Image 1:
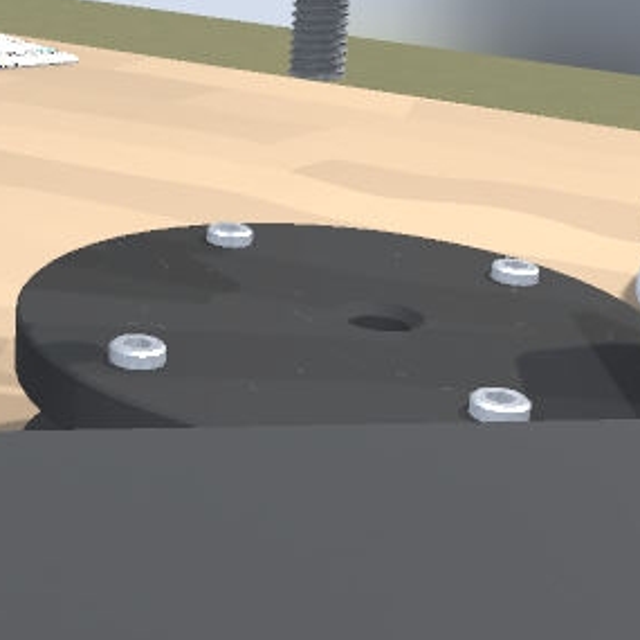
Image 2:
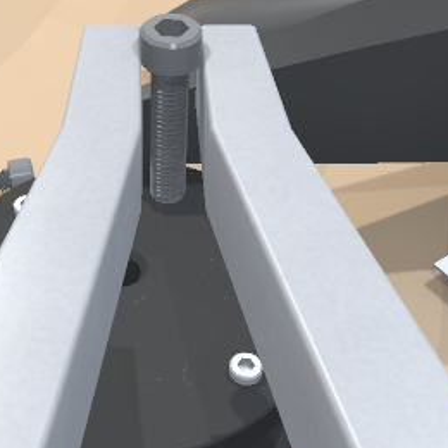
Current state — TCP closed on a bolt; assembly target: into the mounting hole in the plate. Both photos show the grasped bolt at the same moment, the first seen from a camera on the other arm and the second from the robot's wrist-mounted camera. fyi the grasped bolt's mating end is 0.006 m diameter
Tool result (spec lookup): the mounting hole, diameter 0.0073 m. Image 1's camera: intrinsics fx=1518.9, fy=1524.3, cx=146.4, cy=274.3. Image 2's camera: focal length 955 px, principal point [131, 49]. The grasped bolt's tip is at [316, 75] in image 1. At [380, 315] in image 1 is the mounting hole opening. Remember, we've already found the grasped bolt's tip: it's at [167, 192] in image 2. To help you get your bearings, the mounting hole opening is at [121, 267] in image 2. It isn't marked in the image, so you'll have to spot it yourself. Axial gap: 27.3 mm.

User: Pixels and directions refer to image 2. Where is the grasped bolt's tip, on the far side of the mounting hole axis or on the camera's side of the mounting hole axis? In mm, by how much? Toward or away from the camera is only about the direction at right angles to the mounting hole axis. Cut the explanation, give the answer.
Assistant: Camera's side, 9.1 mm

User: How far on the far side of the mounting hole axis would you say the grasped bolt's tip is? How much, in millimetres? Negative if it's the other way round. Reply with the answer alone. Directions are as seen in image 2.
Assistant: -9.1

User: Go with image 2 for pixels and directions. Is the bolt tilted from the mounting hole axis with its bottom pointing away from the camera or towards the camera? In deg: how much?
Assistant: Away, 1 deg

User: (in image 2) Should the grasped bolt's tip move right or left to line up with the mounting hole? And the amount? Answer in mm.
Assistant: Left, 8.0 mm

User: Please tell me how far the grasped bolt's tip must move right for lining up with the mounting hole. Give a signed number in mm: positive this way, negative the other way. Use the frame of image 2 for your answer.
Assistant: -8.0

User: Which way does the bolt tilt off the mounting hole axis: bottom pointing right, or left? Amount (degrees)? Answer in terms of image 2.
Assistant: 0 deg
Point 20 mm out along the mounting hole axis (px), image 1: [400, 138]
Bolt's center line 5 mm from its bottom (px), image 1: [320, 25]
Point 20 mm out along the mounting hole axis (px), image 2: [121, 187]
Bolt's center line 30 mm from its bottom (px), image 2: [171, 41]
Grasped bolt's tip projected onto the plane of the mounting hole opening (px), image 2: [164, 304]
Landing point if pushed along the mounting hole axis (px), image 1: [292, 330]

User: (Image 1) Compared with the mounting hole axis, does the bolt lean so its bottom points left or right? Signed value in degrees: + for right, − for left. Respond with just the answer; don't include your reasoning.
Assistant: +1

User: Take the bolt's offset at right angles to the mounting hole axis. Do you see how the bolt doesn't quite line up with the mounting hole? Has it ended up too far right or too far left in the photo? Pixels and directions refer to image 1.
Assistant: It's ended up too far left.

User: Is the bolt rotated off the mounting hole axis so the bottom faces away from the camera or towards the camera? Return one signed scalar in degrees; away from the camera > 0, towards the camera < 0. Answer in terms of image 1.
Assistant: 0

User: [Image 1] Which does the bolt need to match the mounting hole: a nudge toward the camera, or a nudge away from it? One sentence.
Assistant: It needs a nudge away from the camera.

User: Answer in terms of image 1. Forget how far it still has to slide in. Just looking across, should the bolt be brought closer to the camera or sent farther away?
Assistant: farther away
